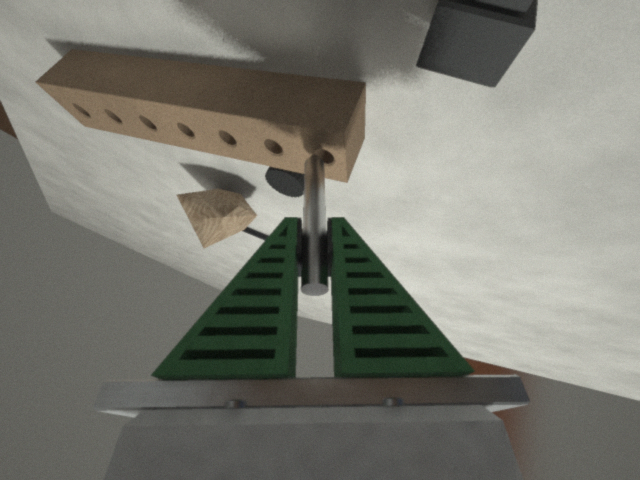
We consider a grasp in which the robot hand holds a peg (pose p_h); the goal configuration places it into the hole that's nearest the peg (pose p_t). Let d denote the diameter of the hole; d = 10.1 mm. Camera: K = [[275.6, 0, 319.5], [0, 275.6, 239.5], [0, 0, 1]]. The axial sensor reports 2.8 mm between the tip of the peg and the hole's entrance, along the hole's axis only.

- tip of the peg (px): [314, 157]
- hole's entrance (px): [323, 157]
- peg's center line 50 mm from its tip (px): [314, 243]
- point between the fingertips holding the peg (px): [314, 231]
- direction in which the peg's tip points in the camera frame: [-0.01, -0.80, 0.60]
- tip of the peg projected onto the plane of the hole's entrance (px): [316, 152]
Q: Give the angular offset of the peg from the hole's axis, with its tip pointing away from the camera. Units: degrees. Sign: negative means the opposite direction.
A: +20
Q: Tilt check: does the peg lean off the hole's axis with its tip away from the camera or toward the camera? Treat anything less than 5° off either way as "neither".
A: away
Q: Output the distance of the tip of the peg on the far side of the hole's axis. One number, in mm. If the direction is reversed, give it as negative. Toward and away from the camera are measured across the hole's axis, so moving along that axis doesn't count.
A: -1.0
